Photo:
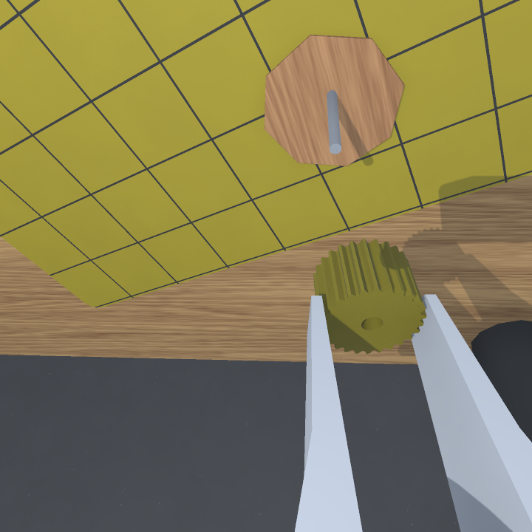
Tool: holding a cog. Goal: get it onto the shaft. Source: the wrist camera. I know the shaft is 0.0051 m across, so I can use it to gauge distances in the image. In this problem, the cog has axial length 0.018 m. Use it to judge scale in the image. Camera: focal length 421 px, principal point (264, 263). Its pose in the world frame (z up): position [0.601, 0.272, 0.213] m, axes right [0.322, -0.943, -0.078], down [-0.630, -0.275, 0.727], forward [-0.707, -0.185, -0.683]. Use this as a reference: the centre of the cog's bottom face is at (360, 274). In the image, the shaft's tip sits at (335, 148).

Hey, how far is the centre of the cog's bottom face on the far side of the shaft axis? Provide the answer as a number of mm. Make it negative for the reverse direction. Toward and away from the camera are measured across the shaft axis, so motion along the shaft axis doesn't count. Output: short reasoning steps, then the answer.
Leading end at (360, 274), shaft at (335, 148)
Gap along the axis ≈ 75.3 mm
Pushed straight on, it lands at (346, 140)
Its miss has a component of 6.5 px closer to the camera
Scale that way ≈ 2.08 px/mm
Offset = 6.5 / 2.08 = 3.1 mm
Final answer: -3.1
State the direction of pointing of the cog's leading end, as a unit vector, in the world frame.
[-0.07, 0.07, -1.00]
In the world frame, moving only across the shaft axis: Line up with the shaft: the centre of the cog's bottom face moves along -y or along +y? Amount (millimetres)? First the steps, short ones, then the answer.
Move right ≈ -4.8 mm, along [0.51, -0.86, 0.00]
Move farther from the camera ≈ 3.1 mm, along [-0.86, -0.51, 0.00]
y: -4.8 × -0.86 + 3.1 × -0.51 = 2.5 mm
Final answer: +y, 2.5 mm
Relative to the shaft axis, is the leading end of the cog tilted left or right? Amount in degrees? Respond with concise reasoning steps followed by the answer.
Leading end at (360, 274)
10 mm back along its center line: (366, 300)
If it were straight, that would be at (363, 301)
The difference has a component of 3.4 px right
At about 3.65 px/mm, that's 3.4 / 3.65 = 0.9 mm
Its back end leans asin(0.9 / 10) = 5° that way, so its leading end points left
Final answer: left, 5°
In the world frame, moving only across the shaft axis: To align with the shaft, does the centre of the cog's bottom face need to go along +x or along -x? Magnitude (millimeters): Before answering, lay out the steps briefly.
Move right ≈ -4.8 mm, along [0.51, -0.86, 0.00]
Move farther from the camera ≈ 3.1 mm, along [-0.86, -0.51, 0.00]
x: -4.8 × 0.51 + 3.1 × -0.86 = -5.1 mm
Final answer: -x, 5.1 mm
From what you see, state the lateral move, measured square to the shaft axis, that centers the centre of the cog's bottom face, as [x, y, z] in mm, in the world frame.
[-5.1, 2.6, 0.0]
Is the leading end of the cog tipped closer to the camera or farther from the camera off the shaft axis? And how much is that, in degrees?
farther, 2°
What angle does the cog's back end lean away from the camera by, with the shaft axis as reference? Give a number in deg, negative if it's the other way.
-2
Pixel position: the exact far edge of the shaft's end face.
(335, 154)
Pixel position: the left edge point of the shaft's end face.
(329, 149)
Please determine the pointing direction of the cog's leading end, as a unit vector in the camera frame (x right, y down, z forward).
[-0.01, -0.70, 0.72]
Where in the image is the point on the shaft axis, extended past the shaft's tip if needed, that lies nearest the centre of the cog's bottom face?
(344, 282)
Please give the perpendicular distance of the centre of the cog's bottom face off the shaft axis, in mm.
5.8 mm
